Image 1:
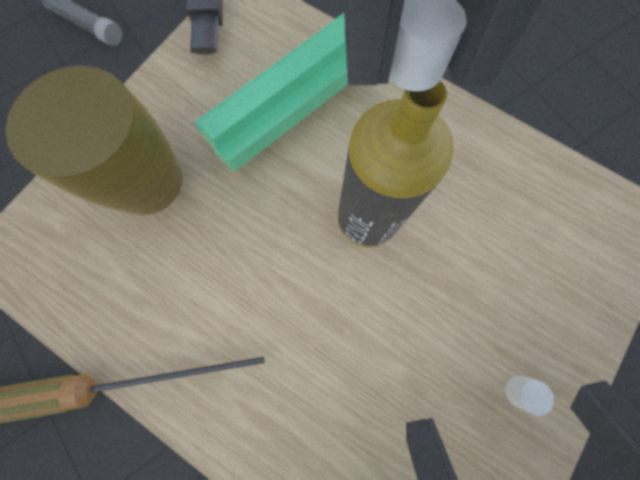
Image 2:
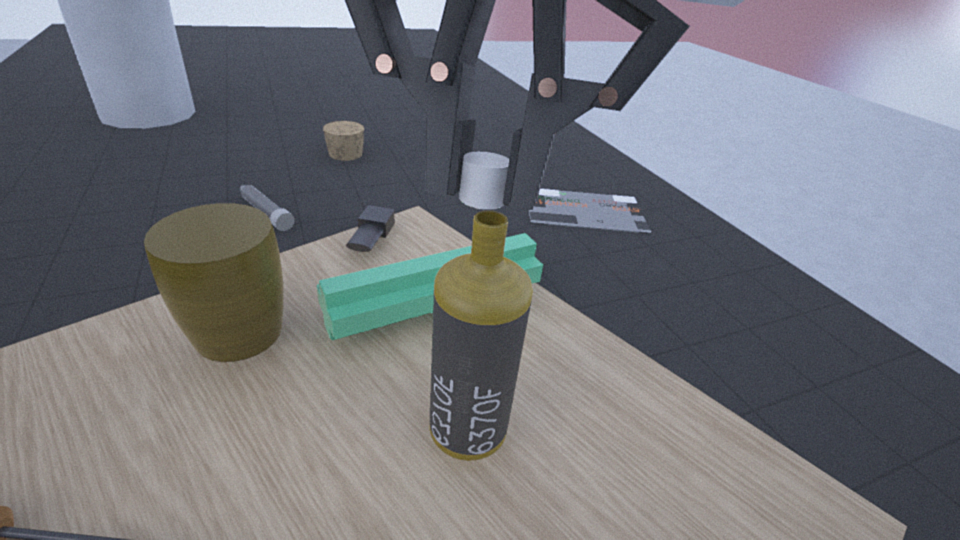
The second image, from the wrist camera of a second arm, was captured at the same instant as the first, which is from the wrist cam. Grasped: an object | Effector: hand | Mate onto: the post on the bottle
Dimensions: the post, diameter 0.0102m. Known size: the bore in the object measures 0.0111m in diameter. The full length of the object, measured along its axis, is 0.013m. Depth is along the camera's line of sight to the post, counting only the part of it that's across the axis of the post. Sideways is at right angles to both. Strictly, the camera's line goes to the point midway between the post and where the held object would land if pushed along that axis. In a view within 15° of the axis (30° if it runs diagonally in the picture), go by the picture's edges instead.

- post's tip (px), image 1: [426, 92]
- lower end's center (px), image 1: [412, 67]
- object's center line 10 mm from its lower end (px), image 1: [426, 27]
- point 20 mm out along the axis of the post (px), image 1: [460, 18]
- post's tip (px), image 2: [491, 218]
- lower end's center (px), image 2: [482, 200]
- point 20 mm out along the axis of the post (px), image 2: [498, 154]
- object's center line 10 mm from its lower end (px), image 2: [486, 168]
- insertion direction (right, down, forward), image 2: [-0.08, 0.81, 0.58]
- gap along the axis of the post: 3 mm
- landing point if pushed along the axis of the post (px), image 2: [481, 209]
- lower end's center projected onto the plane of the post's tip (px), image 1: [408, 77]
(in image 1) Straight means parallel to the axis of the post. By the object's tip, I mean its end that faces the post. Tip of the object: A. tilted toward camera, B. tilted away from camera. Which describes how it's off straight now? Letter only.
A
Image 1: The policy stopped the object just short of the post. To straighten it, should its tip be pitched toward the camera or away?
Its tip should be pitched away from the camera.
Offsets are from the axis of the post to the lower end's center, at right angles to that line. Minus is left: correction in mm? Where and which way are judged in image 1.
5 mm
